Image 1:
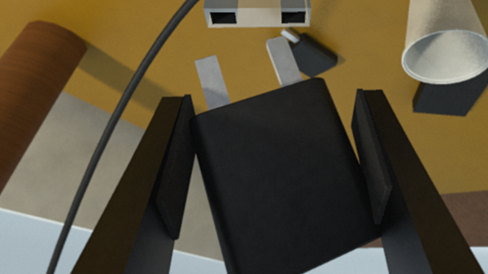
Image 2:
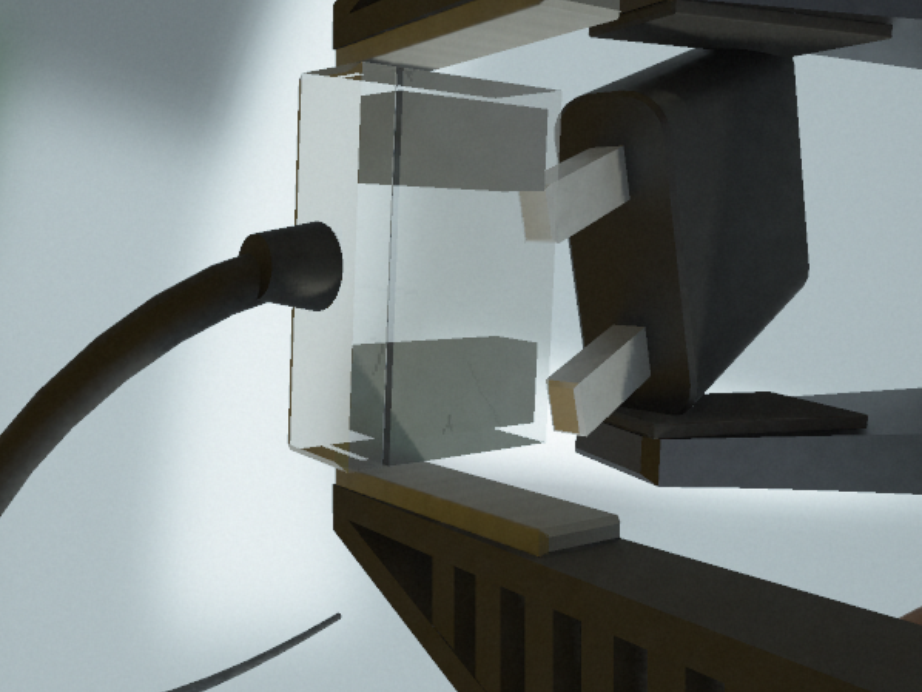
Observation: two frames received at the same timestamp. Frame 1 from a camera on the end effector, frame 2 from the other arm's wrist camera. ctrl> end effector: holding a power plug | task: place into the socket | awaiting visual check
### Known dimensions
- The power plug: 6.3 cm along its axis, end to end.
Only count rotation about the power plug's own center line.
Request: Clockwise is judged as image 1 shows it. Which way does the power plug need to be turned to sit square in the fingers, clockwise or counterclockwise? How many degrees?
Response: 2° counterclockwise

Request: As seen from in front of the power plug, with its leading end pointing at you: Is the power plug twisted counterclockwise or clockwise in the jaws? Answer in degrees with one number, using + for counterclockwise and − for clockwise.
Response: +2

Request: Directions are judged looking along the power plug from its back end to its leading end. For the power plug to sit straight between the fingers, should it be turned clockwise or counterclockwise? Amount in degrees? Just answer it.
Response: 2° counterclockwise

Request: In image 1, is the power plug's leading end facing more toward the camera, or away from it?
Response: Away
